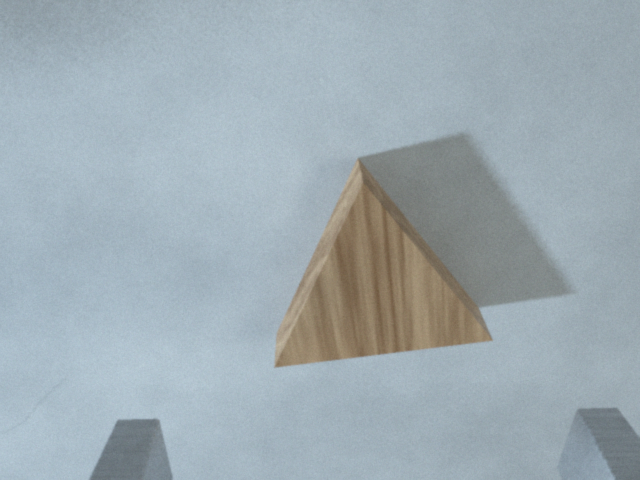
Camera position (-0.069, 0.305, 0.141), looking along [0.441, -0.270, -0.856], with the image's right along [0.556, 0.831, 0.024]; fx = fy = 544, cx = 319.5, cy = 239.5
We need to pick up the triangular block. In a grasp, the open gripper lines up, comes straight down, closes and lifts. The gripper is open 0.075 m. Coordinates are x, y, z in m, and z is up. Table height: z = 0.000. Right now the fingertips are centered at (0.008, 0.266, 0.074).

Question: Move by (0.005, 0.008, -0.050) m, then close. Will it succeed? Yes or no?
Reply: No

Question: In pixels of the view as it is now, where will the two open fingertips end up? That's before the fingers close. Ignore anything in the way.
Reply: (243, 290) and (525, 284)

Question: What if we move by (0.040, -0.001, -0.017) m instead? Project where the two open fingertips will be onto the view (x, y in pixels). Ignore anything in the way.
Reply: (289, 478) and (592, 470)
